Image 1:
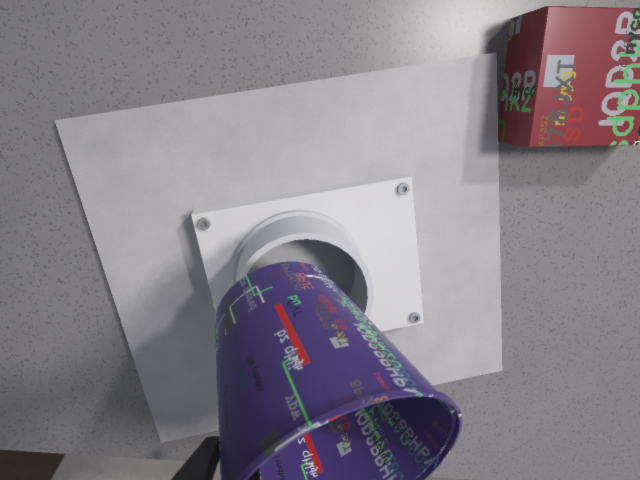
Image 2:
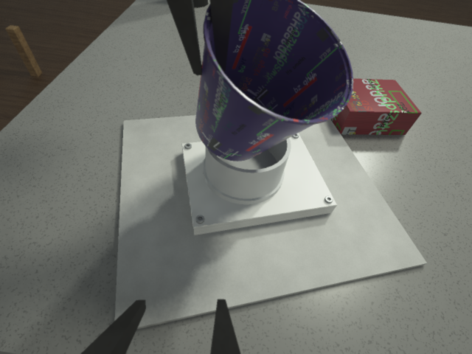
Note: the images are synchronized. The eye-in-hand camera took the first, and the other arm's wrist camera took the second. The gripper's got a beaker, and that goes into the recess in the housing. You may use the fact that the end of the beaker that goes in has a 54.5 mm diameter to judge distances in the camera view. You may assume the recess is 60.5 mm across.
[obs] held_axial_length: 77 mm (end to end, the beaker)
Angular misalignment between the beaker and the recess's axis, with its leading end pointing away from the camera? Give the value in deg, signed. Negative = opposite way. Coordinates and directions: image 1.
-21

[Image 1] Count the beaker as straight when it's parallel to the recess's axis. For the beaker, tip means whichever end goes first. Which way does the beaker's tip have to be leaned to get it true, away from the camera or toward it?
Away

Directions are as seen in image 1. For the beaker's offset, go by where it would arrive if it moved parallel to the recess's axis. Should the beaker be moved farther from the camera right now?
Yes

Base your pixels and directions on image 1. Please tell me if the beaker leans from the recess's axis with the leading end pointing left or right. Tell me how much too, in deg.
left, 13°

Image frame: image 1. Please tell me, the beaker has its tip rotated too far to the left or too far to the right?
Too far to the left.
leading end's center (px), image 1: (277, 310)
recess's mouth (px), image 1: (305, 300)
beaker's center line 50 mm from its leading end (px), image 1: (318, 406)
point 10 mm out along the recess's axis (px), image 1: (307, 309)
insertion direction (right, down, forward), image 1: [-0.13, -0.30, 0.95]
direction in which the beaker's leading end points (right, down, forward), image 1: [-0.37, -0.56, 0.74]
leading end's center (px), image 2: (232, 126)
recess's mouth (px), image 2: (248, 139)
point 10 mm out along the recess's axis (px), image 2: (250, 129)
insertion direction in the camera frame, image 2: [-0.08, 0.63, 0.77]
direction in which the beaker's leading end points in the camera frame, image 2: [-0.35, 0.33, 0.88]
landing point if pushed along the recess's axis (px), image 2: (231, 138)
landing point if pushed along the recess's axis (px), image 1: (276, 299)

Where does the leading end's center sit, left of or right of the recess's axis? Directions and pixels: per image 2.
left

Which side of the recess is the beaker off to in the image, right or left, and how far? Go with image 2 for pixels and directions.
Left, 13.4 mm

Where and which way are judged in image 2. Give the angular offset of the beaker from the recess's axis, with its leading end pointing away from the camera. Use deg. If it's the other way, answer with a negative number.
+16
